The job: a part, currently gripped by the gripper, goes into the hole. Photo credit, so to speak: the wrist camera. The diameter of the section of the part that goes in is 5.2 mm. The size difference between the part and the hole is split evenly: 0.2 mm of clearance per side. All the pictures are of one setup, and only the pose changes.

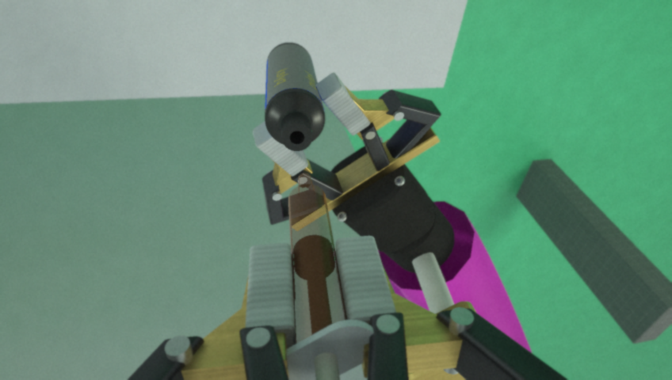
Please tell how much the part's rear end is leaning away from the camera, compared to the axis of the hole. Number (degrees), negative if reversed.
0
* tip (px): (304, 178)

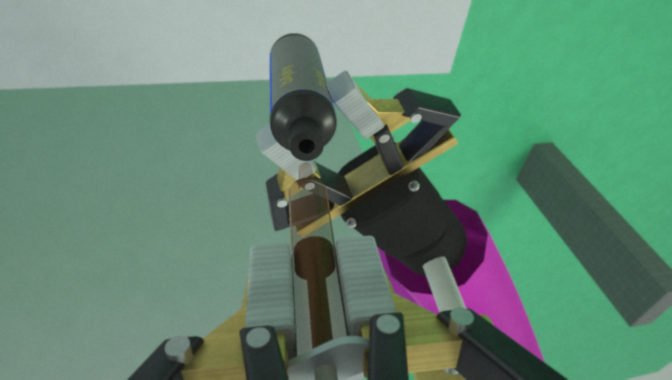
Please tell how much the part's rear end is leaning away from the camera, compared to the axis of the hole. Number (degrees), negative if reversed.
4
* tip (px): (305, 167)

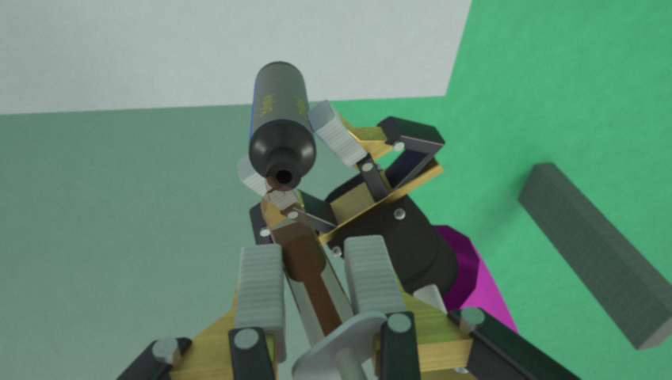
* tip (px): (270, 181)

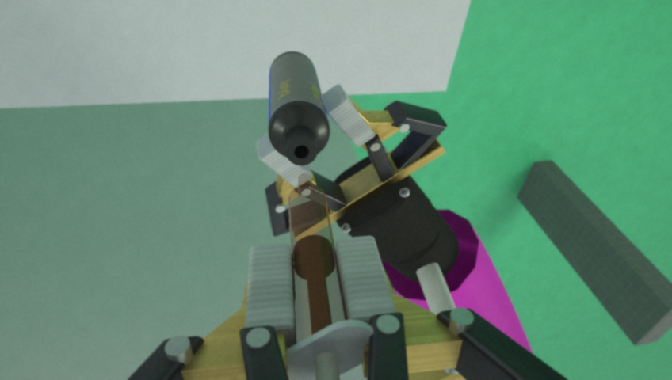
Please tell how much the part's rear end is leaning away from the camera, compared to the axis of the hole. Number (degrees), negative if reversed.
0
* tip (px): (304, 178)

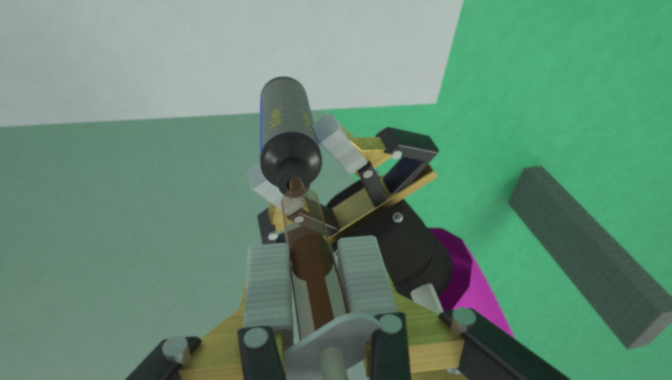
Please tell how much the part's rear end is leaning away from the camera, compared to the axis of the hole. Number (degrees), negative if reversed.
-1
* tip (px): (295, 182)

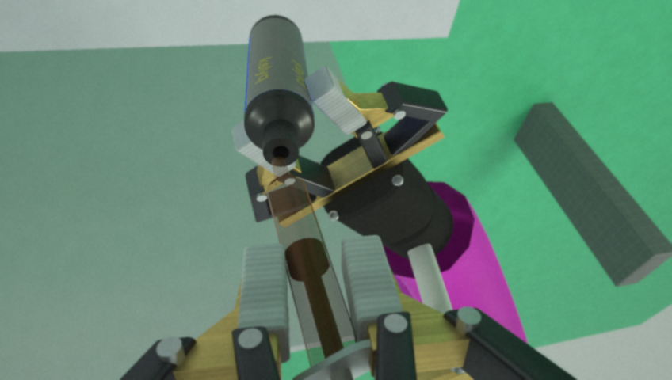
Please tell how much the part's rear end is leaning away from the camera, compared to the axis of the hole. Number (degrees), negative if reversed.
3
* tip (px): (278, 161)

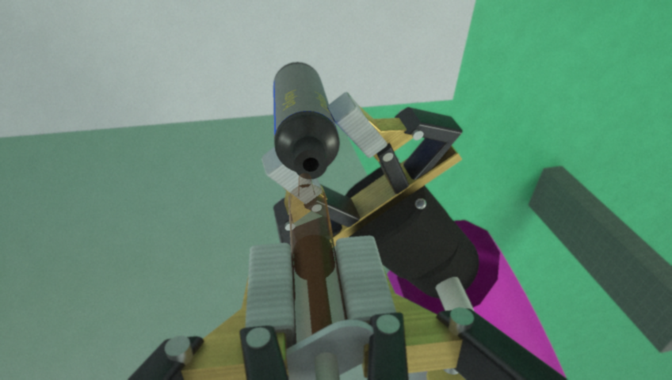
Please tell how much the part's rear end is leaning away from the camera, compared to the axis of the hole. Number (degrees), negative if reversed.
2
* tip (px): (304, 178)

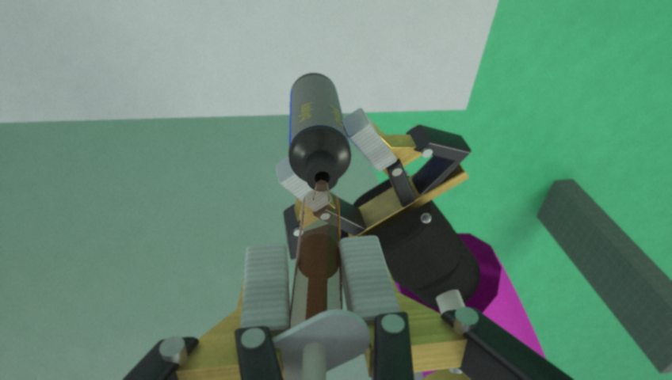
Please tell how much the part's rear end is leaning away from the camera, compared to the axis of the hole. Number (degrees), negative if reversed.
-3
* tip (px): (321, 185)
